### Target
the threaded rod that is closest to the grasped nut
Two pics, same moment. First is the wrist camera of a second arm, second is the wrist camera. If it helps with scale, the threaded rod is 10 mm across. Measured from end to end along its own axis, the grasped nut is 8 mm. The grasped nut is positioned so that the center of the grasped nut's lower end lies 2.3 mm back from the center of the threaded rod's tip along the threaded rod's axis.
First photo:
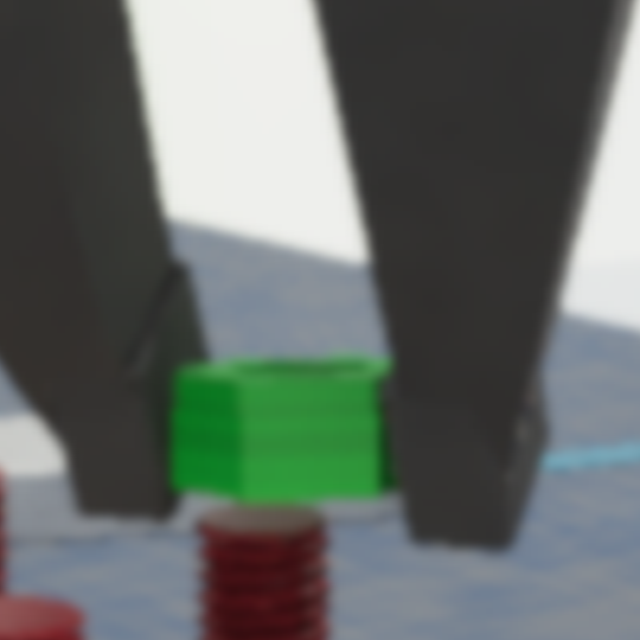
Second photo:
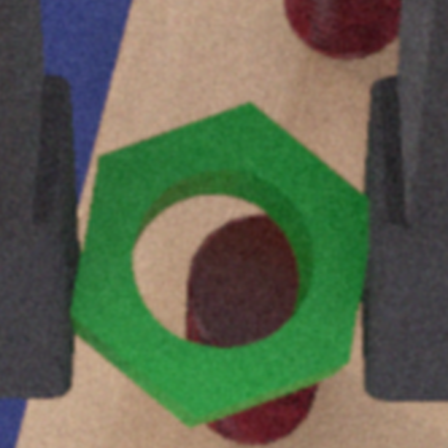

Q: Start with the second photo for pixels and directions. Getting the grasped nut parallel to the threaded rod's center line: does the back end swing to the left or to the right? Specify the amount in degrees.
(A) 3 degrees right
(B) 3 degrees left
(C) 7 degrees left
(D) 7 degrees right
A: B

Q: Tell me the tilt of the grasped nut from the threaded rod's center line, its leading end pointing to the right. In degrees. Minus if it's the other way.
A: -3

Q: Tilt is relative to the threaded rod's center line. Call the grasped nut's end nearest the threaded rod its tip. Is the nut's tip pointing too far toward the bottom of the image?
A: No

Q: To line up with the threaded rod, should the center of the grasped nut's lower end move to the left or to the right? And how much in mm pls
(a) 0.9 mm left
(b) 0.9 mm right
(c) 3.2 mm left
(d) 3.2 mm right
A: d

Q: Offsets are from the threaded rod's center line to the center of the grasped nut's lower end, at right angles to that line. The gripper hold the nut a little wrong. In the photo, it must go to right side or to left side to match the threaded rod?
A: Right side
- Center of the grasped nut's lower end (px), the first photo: [305, 487]
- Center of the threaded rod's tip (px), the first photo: [262, 516]
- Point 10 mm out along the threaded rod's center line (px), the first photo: [261, 377]
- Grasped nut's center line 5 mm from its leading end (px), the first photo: [303, 417]
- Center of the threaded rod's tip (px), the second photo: [265, 287]
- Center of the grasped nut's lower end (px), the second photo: [214, 279]
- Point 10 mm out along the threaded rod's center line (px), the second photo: [271, 247]
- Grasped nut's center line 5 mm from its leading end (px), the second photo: [219, 267]
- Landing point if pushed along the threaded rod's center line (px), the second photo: [214, 288]
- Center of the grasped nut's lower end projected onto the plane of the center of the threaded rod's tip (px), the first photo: [305, 519]
